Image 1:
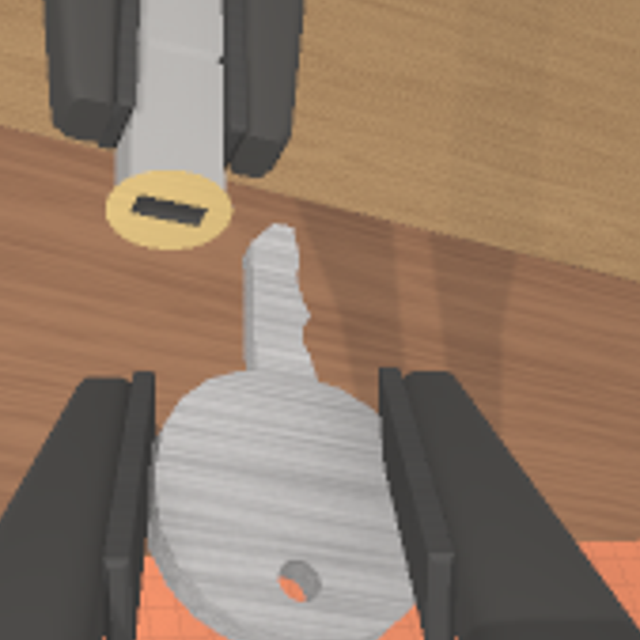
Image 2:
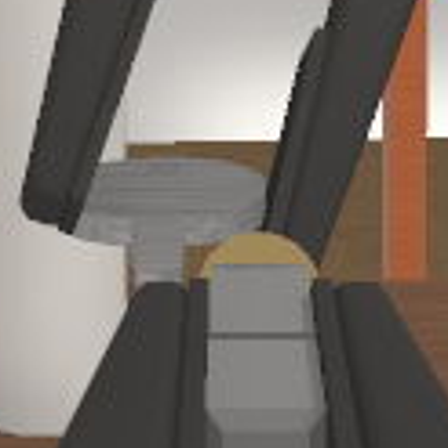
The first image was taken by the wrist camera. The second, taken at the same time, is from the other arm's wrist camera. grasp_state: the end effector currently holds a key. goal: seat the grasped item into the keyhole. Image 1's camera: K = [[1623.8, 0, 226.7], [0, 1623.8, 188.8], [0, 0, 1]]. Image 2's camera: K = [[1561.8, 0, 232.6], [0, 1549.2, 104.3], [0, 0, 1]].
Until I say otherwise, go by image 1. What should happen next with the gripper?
Shift the key 11 mm to the left and 4 mm toward the viewer. Then push it straight in.
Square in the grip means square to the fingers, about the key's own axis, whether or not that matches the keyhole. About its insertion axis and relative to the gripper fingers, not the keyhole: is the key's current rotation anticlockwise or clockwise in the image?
clockwise
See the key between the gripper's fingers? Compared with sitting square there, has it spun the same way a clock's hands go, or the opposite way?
It has spun the same way as a clock's hands, by 20.4°.
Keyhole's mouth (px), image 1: x=168, y=210
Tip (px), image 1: x=278, y=232
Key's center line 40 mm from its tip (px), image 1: x=292, y=591
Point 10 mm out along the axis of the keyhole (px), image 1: x=167, y=290
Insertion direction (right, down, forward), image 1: [-0.01, -0.77, 0.64]
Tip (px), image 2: x=147, y=286
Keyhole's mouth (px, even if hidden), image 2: x=258, y=289
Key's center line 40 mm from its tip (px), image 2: x=163, y=181
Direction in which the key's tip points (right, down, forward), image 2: [0.00, 0.23, -0.97]
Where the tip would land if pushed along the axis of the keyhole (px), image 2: x=147, y=287
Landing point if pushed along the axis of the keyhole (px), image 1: x=278, y=231
